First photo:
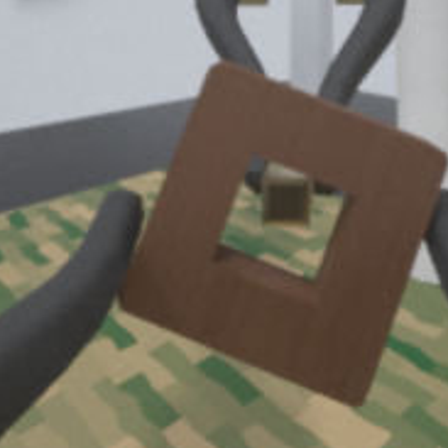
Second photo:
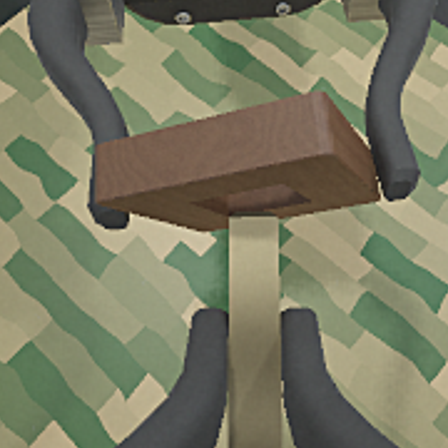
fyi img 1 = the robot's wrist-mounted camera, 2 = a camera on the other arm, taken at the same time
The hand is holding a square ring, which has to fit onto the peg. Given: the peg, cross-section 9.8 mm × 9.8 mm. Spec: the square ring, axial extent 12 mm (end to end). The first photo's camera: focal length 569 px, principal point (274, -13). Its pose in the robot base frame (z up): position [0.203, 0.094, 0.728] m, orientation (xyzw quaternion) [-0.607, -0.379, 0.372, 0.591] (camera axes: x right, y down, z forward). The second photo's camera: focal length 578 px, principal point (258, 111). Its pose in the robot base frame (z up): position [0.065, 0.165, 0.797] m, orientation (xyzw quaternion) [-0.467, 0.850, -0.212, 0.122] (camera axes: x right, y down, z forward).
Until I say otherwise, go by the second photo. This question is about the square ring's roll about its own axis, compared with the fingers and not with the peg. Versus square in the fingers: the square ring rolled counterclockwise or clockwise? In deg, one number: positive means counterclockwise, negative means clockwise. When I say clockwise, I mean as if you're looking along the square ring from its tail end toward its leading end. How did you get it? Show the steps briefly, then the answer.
Across its leading end, its midline runs from (156, 220) to (362, 181)
Square in the fingers, that would run from (141, 213) to (363, 190)
So it's rolled about 22° clockwise
=> -22
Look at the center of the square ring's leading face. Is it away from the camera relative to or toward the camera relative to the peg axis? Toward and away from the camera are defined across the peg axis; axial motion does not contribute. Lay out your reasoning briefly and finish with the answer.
The second photo: leading end at (253, 202), peg at (253, 215)
The first photo: leading end at (284, 211), peg at (285, 203)
Let g be the gap along the axis, d the offset away from the second photo's camera, and s the offset to the right in the second photo
s ≈ 0.0 mm
In the second photo it looks 2.7 mm out along the axis: 0.98 g - 0.19 d = 2.7
In the first photo it looks 1.5 mm out along the axis: 0.27 g + 0.91 d + 0.3 s = 1.5
Solving: g = 2.9 mm, d = 0.8 mm
=> away
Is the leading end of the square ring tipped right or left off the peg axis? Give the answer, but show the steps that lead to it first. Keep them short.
Leading end at (253, 202)
10 mm back along its center line: (248, 157)
If it were straight, that would be at (253, 157)
The difference has a component of 4.4 px left
At about 4.56 px/mm, that's 4.4 / 4.56 = 1.0 mm
Its tail end leans asin(1.0 / 10) = 6° that way, so its leading end points right
=> right
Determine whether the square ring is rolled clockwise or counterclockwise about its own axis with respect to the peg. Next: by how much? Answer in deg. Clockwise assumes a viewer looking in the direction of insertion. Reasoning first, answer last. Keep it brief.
Across its leading end, its midline runs from (156, 220) to (362, 181)
Matched to the peg, that would run from (141, 213) to (363, 190)
So it's rolled about 22° clockwise
=> 22° clockwise
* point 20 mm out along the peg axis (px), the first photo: (275, 235)
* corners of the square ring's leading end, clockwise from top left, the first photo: (218, 57), (435, 143), (353, 374), (129, 281)
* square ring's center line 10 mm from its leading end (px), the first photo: (284, 227)
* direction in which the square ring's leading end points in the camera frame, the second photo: [0.11, 0.93, -0.36]
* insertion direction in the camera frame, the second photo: [0.01, 0.93, -0.36]
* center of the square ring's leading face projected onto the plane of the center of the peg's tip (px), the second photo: (253, 216)
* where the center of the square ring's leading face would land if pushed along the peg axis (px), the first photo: (285, 207)
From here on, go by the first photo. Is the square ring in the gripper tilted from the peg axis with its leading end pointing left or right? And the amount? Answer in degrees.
5° left
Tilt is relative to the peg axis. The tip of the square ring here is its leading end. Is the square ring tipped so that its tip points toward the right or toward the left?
Its tip points toward the left.
